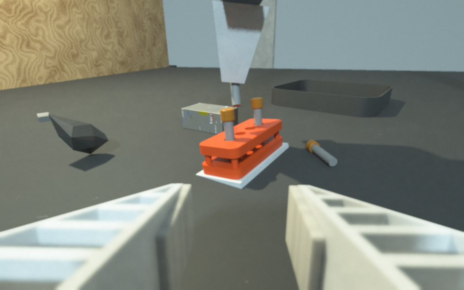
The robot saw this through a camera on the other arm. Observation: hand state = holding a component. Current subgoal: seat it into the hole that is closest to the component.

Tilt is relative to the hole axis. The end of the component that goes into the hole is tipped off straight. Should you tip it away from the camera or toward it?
away
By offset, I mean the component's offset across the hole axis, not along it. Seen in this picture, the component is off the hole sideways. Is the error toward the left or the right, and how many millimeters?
Toward the left, 1.3 mm
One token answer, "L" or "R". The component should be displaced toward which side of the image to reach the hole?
R
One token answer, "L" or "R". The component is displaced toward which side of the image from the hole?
L
